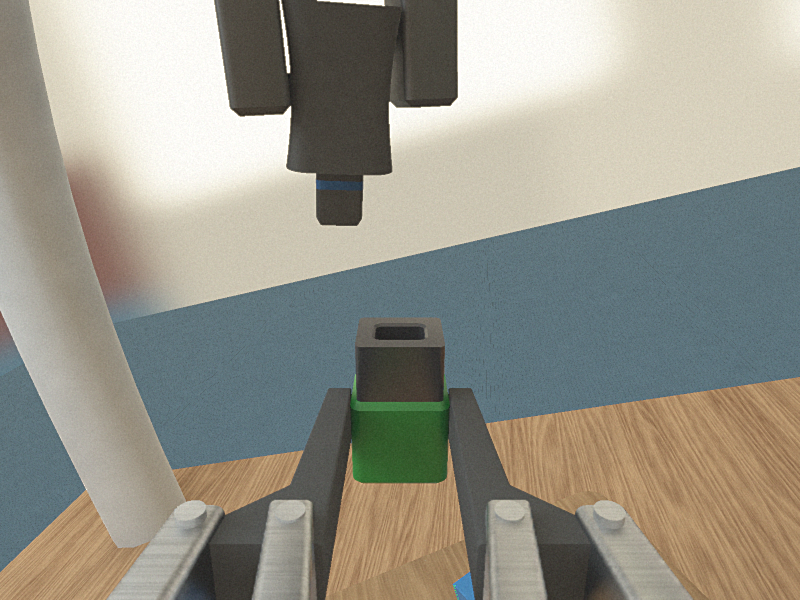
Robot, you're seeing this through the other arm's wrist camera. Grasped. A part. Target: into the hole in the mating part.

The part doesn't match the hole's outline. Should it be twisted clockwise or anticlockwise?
clockwise
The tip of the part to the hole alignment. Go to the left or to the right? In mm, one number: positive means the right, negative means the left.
13.4
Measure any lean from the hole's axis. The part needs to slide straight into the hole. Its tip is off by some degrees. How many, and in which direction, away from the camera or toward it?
7 degrees, away from the camera.
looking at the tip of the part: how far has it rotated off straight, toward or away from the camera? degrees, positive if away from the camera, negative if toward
+7°
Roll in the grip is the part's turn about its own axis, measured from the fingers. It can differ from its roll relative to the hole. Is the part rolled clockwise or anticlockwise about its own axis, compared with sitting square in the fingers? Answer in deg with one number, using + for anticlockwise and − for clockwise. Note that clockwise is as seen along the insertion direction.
-7
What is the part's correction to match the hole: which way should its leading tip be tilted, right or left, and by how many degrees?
Right, 3 degrees
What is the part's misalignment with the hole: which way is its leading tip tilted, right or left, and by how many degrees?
Left, 3 degrees
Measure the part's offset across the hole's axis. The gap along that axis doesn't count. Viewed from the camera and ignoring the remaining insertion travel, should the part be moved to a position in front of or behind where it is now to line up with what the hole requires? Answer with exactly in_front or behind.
in_front
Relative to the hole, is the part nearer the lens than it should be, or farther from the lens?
Farther
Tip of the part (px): (339, 221)
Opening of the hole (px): (399, 331)
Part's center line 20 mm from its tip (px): (340, 130)
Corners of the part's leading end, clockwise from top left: (320, 216), (357, 217), (358, 226), (319, 225)
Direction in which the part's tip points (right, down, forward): [-0.06, 0.89, 0.46]
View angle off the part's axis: 71 degrees
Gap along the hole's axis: 24.5 mm
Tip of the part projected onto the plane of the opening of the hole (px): (343, 321)
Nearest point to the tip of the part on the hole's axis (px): (399, 227)
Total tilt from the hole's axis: 8 degrees
